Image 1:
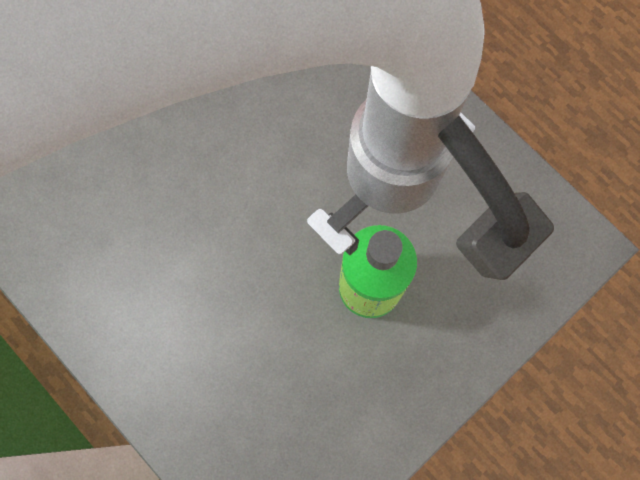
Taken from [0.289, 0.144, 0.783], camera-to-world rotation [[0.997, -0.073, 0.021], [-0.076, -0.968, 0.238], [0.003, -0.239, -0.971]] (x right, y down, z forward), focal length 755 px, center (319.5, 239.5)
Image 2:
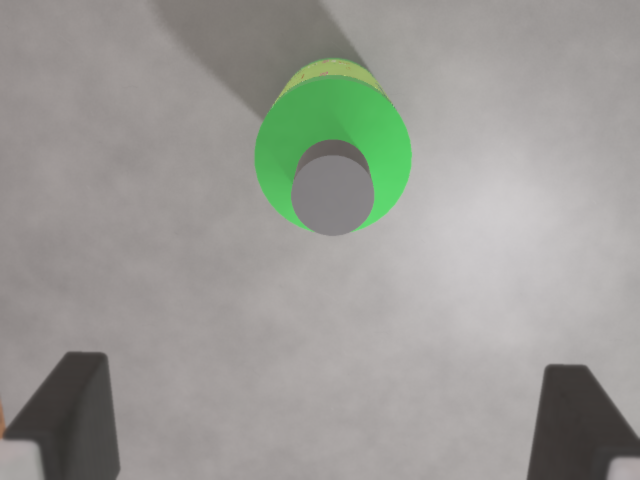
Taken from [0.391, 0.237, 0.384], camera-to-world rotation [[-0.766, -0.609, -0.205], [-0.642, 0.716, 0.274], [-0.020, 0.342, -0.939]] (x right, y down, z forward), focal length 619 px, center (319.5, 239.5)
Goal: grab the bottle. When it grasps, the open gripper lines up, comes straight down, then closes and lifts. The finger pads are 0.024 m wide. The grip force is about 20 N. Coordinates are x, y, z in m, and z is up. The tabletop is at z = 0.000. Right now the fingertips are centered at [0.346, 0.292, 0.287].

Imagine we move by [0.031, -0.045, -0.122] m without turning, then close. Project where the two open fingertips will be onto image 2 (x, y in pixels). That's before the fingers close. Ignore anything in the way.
[229, 61] and [458, 66]

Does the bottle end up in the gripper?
No

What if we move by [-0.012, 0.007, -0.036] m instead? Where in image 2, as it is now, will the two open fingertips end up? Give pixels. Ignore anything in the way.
[186, 371] and [501, 380]

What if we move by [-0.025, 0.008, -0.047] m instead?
[233, 377] and [523, 385]
